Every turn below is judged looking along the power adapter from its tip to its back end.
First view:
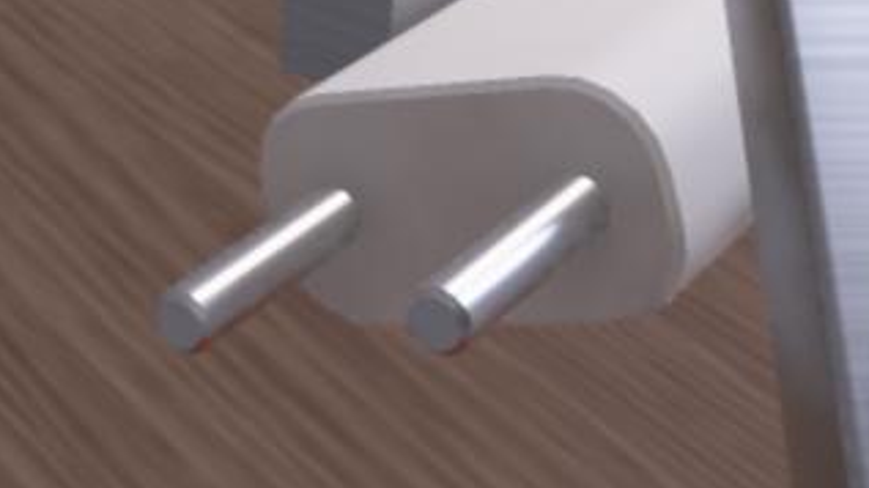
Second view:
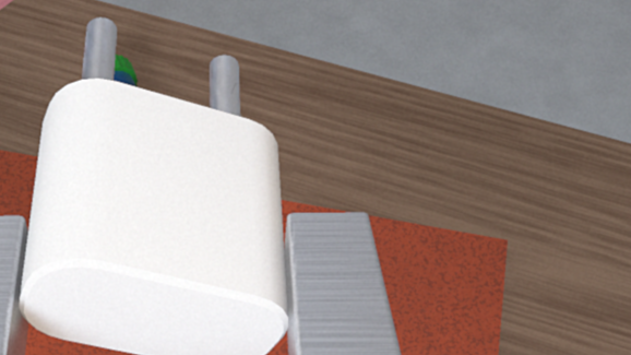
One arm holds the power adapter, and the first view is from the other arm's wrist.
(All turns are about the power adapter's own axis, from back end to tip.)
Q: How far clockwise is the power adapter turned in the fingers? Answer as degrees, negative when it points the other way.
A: -22
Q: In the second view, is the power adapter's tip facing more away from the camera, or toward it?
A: Away
